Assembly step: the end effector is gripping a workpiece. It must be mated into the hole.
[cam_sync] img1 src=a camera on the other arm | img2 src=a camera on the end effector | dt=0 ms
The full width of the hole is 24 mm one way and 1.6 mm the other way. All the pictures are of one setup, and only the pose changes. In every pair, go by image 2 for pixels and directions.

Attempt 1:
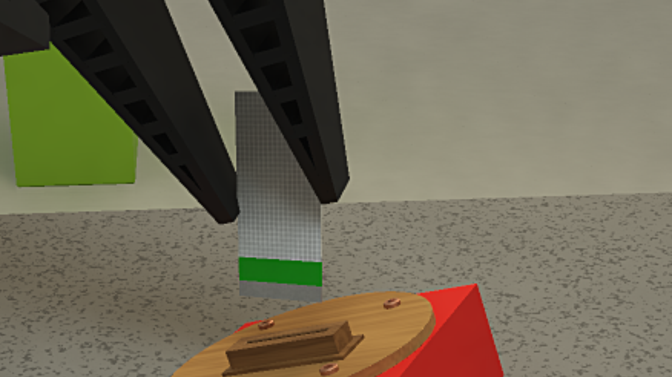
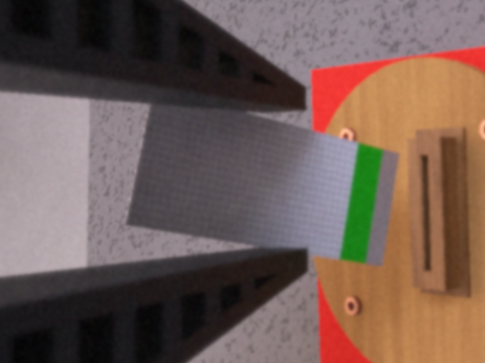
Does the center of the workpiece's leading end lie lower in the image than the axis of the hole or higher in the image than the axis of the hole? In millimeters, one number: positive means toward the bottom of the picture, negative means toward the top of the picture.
-1.6

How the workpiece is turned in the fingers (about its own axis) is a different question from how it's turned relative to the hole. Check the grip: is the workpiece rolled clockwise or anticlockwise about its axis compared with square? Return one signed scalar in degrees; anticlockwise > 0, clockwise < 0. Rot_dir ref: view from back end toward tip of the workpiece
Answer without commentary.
1

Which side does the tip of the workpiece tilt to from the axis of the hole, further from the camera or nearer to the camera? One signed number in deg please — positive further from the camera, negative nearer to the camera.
-10
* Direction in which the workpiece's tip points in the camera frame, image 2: [0.77, 0.21, 0.61]

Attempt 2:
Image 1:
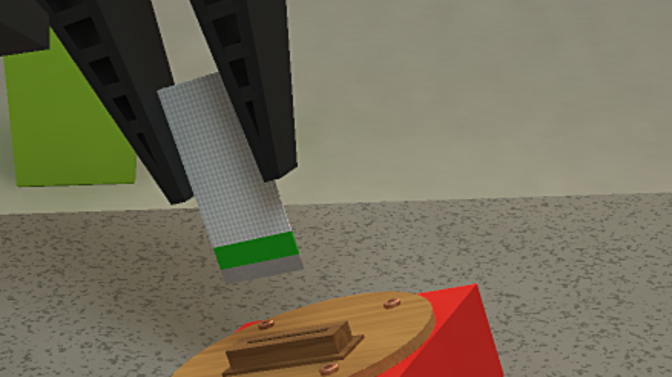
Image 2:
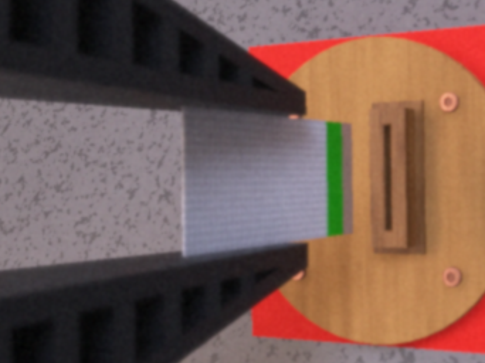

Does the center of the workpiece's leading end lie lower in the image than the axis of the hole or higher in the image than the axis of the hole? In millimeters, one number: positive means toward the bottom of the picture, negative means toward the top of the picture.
0.0

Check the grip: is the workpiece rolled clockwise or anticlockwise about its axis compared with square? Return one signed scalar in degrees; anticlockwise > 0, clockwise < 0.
0

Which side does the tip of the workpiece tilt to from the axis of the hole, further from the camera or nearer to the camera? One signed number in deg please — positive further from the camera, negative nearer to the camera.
0
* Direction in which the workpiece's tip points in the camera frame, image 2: [0.40, 0.01, 0.91]

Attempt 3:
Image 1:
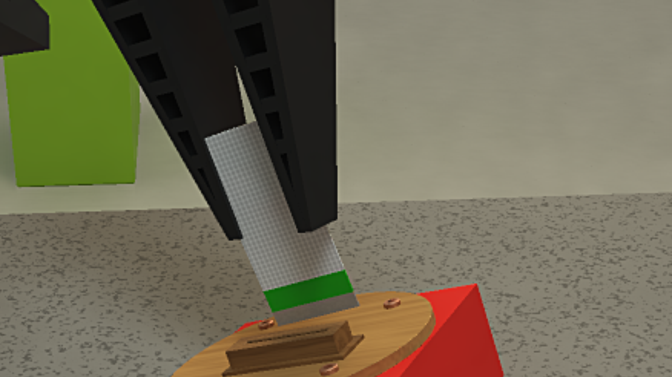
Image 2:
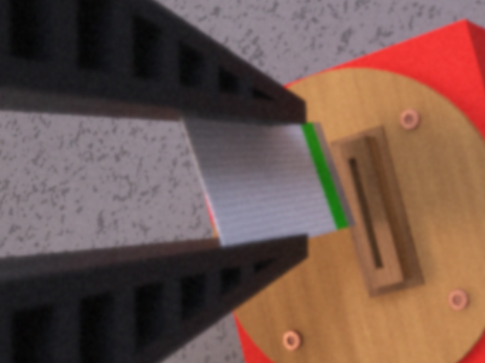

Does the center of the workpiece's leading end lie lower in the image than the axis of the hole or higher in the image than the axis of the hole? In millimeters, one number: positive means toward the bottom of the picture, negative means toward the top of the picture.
-8.8

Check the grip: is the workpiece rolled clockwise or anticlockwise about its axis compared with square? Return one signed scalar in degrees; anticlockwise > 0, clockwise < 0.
19

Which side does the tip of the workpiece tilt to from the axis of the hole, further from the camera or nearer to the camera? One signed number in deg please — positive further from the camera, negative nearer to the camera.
5
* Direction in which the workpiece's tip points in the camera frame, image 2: [0.27, -0.03, 0.96]
